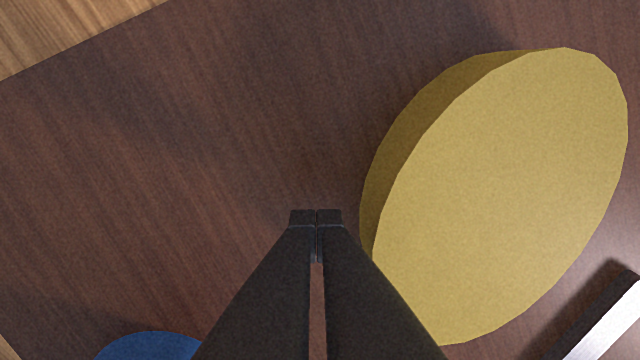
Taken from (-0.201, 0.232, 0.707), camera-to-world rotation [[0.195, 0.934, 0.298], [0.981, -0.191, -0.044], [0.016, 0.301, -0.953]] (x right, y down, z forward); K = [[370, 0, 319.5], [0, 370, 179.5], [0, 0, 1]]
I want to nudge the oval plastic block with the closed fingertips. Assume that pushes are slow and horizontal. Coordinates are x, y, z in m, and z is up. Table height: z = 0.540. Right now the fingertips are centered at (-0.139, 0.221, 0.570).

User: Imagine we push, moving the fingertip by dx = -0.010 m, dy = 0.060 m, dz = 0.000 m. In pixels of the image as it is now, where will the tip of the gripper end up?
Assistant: (462, 175)

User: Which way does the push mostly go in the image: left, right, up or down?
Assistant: right

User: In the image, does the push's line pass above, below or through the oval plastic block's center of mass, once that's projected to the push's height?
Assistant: Above it

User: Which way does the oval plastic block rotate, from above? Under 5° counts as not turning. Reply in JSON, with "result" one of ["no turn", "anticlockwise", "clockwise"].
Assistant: {"result": "clockwise"}
